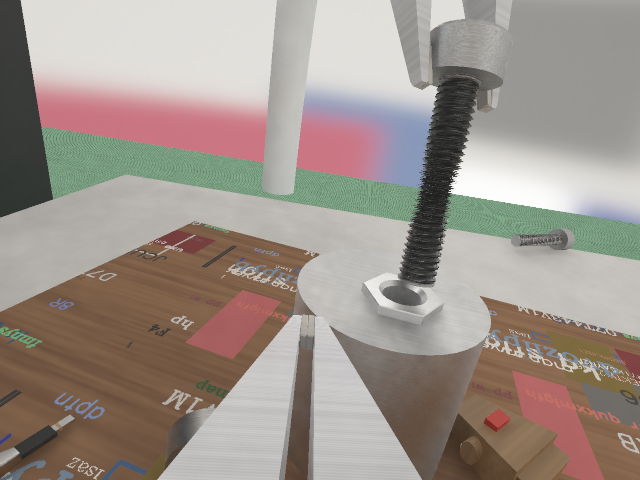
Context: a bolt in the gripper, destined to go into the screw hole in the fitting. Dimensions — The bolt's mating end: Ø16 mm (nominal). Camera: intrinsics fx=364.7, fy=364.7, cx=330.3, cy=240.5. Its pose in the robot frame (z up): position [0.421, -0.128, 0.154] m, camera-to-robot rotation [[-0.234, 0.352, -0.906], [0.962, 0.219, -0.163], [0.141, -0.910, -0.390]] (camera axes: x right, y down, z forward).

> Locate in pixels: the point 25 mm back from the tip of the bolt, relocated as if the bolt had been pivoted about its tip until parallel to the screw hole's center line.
(430, 226)

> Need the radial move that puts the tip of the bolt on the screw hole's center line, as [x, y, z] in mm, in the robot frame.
[-4.3, -3.7, 0.0]

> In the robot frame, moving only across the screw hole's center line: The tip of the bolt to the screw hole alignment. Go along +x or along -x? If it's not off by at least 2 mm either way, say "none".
-x

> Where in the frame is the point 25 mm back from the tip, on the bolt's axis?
(428, 222)

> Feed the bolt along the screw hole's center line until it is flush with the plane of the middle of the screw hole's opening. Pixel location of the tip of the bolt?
(411, 299)

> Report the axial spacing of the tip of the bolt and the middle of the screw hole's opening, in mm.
8

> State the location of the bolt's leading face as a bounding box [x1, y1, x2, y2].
[398, 276, 433, 287]

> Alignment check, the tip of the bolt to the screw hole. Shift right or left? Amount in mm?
4 mm left

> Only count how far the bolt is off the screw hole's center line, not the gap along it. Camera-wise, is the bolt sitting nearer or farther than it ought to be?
nearer

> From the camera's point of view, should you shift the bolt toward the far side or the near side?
The far side

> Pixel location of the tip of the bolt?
(415, 281)

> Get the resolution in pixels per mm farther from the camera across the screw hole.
1.1

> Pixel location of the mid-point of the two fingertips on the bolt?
(456, 98)

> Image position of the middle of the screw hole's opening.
(402, 292)

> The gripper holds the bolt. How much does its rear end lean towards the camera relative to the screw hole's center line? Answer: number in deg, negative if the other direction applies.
-13

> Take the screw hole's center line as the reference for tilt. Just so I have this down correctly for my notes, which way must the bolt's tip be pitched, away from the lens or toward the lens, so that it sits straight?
Away

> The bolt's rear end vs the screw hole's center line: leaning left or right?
left

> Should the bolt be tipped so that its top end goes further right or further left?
right

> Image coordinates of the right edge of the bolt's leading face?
(433, 285)

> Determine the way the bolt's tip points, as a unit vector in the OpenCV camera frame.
[-0.17, 0.97, 0.17]
